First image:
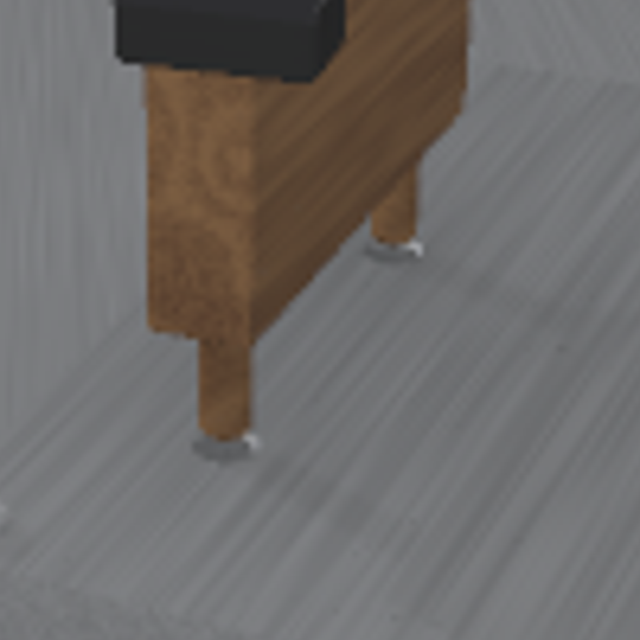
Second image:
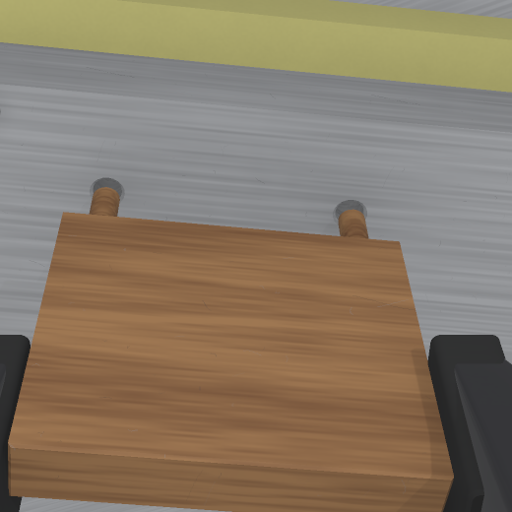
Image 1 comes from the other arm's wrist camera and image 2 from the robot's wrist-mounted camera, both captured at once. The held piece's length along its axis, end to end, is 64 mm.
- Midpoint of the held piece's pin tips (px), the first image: (314, 328)
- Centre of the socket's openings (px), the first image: (314, 342)
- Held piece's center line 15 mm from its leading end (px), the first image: (318, 190)
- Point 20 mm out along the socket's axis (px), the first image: (320, 158)
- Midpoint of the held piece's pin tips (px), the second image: (229, 207)
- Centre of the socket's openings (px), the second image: (229, 203)
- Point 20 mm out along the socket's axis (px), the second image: (229, 270)
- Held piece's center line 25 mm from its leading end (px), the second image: (229, 295)
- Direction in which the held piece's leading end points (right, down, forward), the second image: [0.00, -0.54, 0.84]
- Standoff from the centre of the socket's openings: 1.5 mm
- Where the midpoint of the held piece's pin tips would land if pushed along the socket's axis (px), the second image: (229, 202)
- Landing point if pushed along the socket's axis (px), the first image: (314, 341)

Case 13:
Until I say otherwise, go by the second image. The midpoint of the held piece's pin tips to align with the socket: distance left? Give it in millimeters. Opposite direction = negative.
0.1

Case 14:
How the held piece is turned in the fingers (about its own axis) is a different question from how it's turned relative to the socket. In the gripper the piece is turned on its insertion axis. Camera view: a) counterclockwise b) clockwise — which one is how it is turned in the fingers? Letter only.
b

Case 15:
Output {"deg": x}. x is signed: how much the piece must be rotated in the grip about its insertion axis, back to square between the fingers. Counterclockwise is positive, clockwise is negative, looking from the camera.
{"deg": 6}

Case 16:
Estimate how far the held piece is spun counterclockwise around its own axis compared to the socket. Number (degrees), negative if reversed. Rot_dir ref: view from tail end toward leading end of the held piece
0
